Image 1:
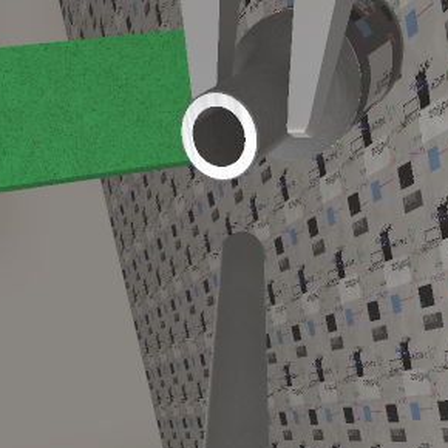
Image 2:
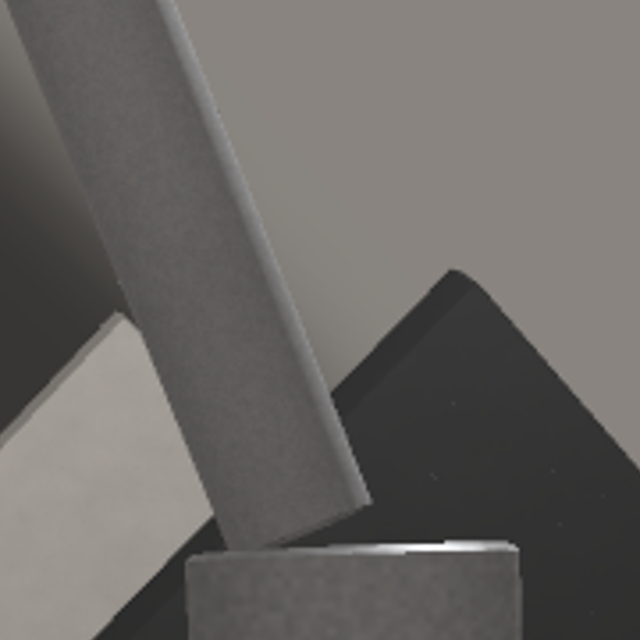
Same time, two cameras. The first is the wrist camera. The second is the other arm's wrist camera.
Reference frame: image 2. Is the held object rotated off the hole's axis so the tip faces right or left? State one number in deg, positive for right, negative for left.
+20
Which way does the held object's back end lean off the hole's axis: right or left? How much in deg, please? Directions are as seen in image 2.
Left, 20 degrees
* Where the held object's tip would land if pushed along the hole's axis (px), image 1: (244, 250)
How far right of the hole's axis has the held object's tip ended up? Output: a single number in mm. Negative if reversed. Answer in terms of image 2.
-2.9
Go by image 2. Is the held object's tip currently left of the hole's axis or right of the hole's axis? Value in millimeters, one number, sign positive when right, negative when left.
-2.9
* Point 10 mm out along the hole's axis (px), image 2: (344, 358)
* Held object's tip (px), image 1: (242, 253)
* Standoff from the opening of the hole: 1.8 mm
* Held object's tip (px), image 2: (302, 532)
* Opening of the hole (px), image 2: (352, 549)
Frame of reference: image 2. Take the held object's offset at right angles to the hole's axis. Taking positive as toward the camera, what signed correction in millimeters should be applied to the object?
+24.4 mm
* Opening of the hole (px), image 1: (218, 137)
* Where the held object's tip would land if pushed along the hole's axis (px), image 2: (303, 560)
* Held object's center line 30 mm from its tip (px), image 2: (121, 81)
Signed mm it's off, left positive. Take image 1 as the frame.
-5.8 mm
